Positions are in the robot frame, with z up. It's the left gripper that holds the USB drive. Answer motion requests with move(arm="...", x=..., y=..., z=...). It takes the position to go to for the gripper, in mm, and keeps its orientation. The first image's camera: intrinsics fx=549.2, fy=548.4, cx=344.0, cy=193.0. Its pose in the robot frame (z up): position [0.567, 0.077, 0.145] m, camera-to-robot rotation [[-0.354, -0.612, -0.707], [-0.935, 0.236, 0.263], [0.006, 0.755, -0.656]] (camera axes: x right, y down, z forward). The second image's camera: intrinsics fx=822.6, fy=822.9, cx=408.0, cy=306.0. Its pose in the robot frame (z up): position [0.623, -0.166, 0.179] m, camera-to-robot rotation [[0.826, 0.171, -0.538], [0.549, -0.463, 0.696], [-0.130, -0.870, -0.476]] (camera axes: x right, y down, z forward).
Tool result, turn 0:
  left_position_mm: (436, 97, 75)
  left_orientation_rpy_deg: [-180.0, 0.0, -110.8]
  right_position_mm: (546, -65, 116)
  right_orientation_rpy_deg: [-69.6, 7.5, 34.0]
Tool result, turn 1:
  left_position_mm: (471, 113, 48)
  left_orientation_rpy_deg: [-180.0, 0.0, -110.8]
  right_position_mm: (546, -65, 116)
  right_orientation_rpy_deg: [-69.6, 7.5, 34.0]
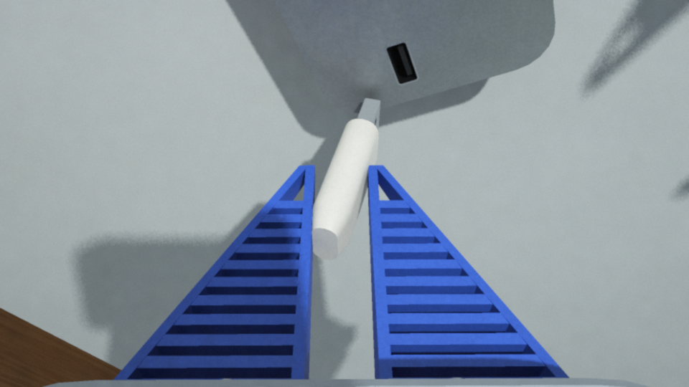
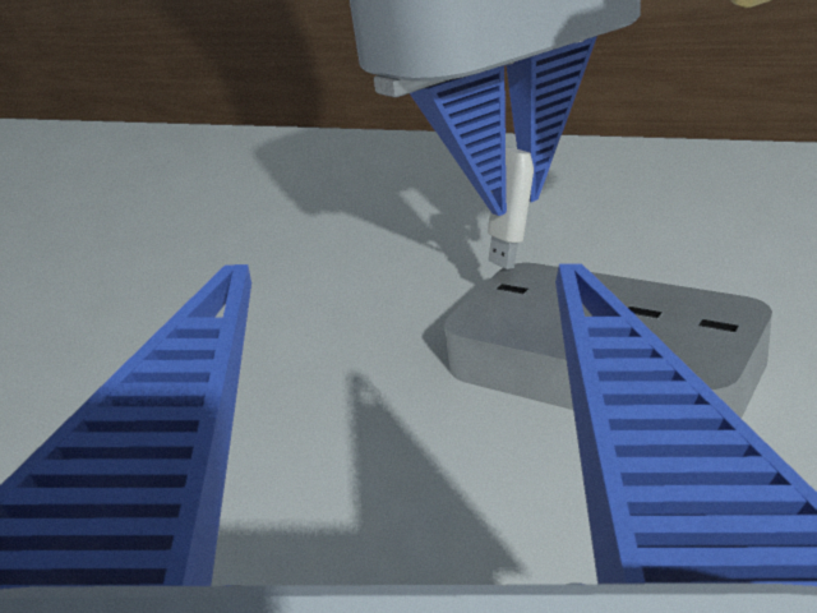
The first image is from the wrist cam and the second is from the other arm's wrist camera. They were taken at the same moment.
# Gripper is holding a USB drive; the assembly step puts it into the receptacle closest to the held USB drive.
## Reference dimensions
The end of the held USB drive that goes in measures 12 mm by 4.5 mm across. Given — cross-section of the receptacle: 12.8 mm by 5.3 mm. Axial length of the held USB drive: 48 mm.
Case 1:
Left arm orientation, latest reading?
[-180.0, 0.0, -110.8]
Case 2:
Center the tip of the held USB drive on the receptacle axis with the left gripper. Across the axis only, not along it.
move(arm="left", x=483, y=100, z=48)
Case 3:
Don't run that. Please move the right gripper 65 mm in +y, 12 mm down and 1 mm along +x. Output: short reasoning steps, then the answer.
Now at (546, -65, 116)
Move by (1, 65, -12)
x: 546 + 1 = 547
y: -65 + 65 = 0
z: 116 - 12 = 104
So: move(arm="right", x=547, y=0, z=104)
